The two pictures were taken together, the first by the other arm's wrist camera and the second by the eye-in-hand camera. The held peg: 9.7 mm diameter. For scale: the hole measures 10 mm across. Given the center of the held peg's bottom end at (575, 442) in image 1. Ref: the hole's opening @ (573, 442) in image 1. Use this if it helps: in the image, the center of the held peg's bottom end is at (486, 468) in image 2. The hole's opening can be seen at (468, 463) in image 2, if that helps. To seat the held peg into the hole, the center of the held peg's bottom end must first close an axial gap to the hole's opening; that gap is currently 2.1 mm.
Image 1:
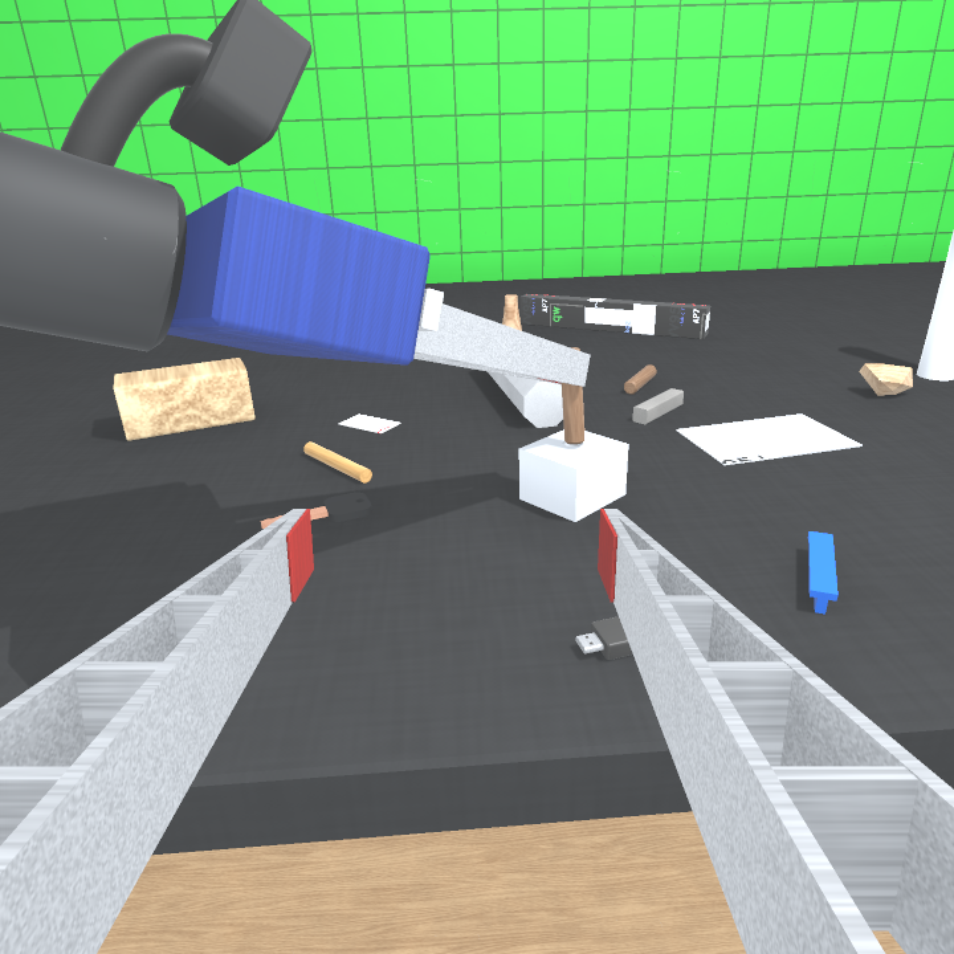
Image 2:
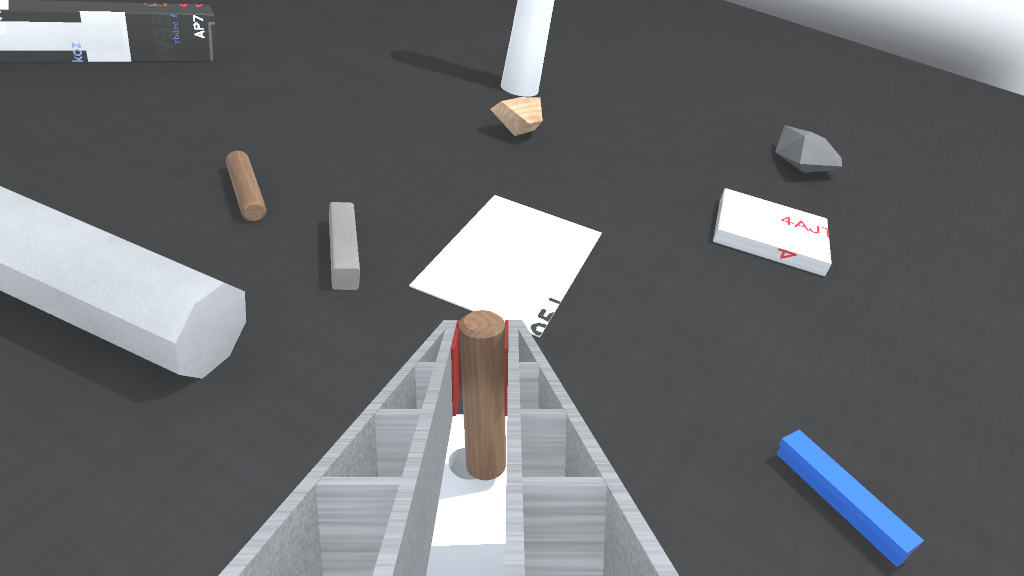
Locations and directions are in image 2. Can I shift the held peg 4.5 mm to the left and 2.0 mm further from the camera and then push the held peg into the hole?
No. Swing the held peg's back end 10° to the right, pivoting on its tip. Then make that move, and push it straight in.

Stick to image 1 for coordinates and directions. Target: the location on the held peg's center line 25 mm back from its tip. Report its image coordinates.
(572, 390)

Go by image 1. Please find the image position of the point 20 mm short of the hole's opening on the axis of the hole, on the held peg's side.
(574, 403)

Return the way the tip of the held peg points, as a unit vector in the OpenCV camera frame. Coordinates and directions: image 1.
[0.09, 0.96, 0.26]

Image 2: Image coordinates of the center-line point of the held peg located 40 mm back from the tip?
(482, 337)

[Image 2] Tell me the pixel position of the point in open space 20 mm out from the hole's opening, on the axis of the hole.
(480, 407)

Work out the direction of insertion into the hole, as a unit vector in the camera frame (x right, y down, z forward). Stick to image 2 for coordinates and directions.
[-0.17, 0.79, 0.58]

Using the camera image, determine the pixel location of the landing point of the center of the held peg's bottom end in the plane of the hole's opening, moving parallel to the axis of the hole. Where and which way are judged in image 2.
(484, 473)

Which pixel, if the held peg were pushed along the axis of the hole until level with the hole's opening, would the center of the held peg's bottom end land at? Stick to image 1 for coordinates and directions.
(575, 446)
